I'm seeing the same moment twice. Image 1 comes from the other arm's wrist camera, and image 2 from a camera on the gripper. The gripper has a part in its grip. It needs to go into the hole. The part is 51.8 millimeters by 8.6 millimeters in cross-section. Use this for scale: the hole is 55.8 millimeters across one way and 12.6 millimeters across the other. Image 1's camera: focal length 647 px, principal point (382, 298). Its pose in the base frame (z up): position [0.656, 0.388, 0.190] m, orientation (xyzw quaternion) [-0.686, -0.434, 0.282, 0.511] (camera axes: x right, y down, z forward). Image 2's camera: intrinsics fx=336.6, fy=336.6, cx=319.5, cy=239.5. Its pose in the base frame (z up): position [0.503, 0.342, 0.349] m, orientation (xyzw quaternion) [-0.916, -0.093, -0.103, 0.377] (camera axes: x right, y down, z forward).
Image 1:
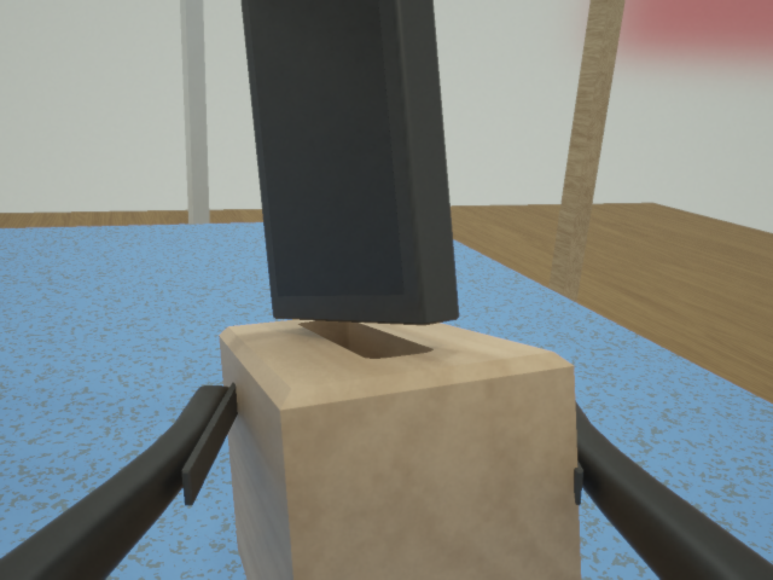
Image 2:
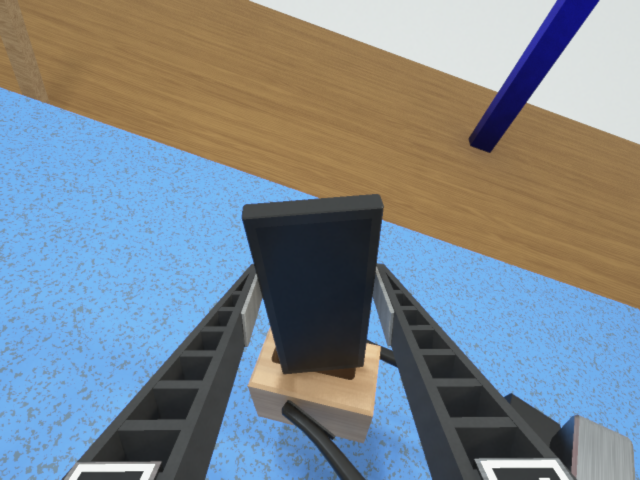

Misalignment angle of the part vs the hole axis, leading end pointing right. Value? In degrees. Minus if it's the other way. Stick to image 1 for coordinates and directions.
+1
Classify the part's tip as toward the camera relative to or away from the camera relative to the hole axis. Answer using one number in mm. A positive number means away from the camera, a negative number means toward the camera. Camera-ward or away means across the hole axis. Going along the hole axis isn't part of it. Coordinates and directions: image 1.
-7.0
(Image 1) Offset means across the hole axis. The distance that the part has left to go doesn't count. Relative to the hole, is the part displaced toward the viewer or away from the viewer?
Toward the viewer
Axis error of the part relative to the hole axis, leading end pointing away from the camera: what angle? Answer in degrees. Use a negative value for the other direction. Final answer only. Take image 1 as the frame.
-2
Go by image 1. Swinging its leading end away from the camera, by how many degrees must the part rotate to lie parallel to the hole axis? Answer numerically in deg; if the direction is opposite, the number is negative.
+2
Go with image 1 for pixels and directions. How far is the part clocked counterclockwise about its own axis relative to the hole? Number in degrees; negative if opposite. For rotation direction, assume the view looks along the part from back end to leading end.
+18
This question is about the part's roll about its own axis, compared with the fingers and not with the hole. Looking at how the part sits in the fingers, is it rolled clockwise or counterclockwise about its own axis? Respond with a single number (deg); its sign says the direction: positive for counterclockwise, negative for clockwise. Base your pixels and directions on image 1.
+4
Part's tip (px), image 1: (353, 319)
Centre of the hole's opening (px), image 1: (354, 334)
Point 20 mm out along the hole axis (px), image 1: (347, 236)
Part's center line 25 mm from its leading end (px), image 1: (341, 189)
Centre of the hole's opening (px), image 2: (313, 362)
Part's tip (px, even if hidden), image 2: (322, 364)
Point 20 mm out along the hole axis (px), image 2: (313, 347)
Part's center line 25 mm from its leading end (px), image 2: (321, 345)
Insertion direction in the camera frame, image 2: [-0.01, 0.71, 0.70]
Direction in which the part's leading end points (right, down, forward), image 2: [0.04, 0.71, 0.70]
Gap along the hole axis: 4.1 mm
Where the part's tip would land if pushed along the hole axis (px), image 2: (322, 367)
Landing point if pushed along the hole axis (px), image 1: (354, 340)
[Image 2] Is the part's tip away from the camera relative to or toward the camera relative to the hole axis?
Toward
